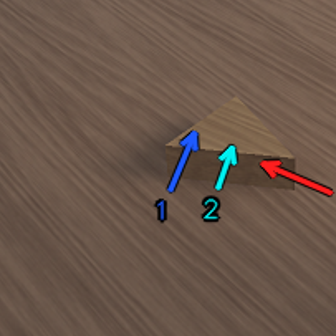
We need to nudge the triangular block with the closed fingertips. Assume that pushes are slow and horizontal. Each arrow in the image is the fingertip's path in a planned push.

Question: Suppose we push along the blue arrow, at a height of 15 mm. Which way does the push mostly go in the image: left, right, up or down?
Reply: up

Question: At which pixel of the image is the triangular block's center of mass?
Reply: (232, 147)

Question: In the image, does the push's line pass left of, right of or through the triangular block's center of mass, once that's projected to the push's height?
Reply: Left of it

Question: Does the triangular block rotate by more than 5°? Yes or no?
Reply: Yes
